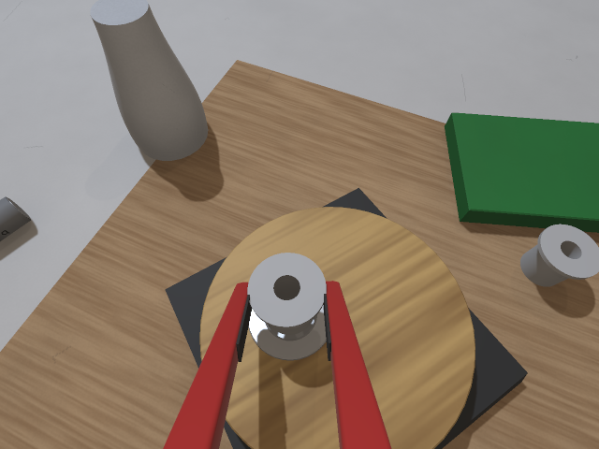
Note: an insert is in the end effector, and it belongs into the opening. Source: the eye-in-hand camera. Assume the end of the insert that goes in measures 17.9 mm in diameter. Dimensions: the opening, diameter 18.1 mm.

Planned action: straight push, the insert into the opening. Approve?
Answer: Yes. It's lined up and straight, so push it straight in.
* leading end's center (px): [290, 309]
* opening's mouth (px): [290, 313]
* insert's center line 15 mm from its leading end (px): [287, 293]
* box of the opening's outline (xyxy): [266, 290, 315, 338]
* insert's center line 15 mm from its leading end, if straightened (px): [287, 293]
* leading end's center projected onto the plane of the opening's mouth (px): [290, 313]
